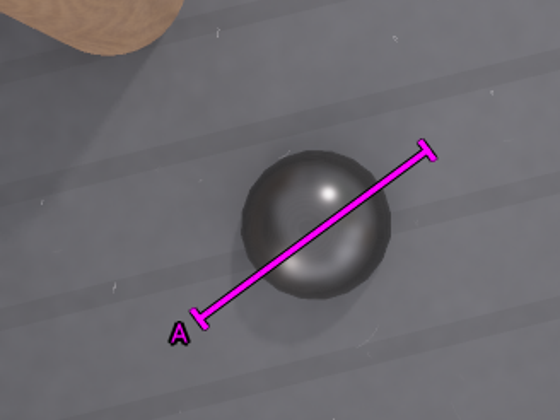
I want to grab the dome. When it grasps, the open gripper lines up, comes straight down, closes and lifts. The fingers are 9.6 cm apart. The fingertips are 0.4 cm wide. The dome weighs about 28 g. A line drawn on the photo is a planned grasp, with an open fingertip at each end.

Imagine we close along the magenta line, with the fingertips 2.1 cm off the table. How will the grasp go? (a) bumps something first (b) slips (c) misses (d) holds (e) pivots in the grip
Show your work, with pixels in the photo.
Open fingertips: (199, 318) and (427, 150)
Way in: clear.
The fingers overlap it by 0.7 cm from their tips.
They meet a corner or a slope.
That's too steep for friction to hold.
Answer: b
